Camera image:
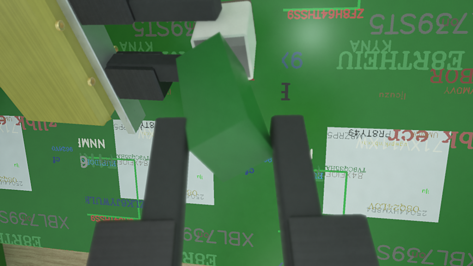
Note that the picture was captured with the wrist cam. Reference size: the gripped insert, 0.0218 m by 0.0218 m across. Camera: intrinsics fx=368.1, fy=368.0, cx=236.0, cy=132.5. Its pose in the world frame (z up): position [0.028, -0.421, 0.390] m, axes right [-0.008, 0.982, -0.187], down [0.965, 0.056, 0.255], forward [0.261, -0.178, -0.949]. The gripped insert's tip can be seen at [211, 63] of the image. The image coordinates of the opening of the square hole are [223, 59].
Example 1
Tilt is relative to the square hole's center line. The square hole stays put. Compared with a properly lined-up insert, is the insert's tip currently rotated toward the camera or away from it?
The tip is rotated 7° away from the camera.
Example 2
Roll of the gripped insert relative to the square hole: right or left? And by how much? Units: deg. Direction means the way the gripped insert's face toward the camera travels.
Left, 20°
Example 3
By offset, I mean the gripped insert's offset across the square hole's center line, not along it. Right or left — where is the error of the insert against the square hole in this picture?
Left
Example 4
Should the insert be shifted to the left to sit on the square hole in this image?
No
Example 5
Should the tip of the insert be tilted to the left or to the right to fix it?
The tip should be tilted to the right.
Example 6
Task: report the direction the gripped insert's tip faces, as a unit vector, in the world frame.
[-0.47, -0.35, -0.81]
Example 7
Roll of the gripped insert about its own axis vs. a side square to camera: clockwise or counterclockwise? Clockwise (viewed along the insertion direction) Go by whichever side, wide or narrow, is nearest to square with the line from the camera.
Counterclockwise
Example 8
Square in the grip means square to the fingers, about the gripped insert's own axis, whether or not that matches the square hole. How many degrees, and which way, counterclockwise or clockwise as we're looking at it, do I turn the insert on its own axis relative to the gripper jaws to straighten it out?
29 degrees clockwise
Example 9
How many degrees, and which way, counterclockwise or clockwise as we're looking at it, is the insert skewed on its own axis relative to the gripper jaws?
29 degrees counterclockwise
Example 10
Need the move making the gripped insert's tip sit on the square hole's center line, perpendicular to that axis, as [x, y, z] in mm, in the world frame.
[0.9, 4.7, -1.0]
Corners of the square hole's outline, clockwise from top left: [193, 40], [244, 36], [250, 77], [204, 80]
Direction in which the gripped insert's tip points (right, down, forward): [-0.19, -0.68, 0.71]
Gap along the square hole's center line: 4.2 mm
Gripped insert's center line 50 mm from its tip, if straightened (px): [192, 151]
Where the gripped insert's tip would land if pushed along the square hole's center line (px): [212, 57]
